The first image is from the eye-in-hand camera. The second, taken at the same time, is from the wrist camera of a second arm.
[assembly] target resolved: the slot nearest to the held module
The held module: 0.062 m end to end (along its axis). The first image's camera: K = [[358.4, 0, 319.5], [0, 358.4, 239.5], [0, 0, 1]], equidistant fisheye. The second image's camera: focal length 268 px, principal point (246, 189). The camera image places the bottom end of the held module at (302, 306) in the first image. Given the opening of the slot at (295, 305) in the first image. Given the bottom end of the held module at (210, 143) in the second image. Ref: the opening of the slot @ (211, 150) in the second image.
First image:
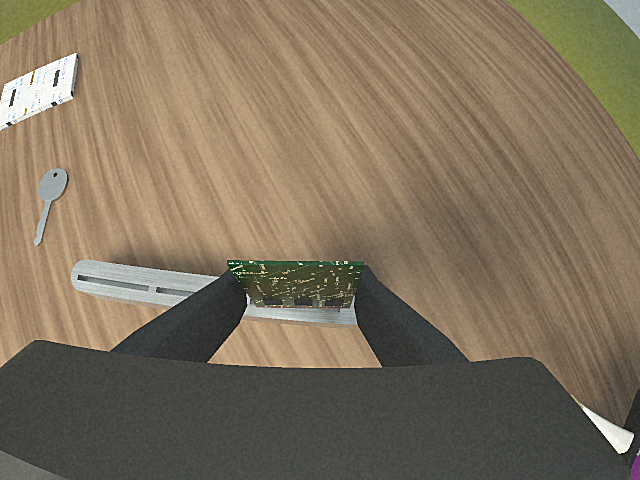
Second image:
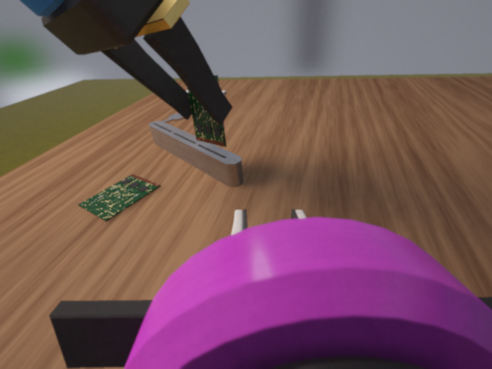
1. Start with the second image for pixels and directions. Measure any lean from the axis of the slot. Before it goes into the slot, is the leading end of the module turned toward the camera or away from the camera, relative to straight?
toward
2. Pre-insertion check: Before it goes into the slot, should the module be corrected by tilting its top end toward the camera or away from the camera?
Its top end should be tilted 8° toward the camera.
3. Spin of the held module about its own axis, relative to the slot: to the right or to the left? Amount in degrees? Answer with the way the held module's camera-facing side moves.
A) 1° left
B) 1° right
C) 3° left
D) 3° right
D
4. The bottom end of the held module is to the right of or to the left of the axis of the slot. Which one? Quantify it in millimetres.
0 mm
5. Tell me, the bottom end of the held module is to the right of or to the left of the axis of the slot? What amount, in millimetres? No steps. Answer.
0 mm
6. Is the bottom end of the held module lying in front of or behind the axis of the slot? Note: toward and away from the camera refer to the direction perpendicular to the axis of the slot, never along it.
In front
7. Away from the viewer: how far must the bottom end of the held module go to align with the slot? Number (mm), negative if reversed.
4
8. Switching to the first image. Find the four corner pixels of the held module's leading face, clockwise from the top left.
(257, 304), (348, 305), (348, 308), (257, 307)
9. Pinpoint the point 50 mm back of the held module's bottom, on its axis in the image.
(296, 274)
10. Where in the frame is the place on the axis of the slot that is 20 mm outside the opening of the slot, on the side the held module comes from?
(297, 299)
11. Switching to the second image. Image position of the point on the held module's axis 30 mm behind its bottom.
(206, 112)
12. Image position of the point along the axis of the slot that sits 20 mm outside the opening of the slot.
(208, 132)
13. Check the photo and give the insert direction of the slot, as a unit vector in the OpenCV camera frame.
[0.07, 0.82, 0.57]
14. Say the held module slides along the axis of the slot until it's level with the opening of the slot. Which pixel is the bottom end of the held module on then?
(212, 152)
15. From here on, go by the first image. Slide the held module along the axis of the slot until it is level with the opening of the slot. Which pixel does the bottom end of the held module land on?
(301, 309)
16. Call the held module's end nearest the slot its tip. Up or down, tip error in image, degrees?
Down 5°
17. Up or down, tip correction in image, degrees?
Up 5°
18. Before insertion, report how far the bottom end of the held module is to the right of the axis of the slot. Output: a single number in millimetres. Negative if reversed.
3
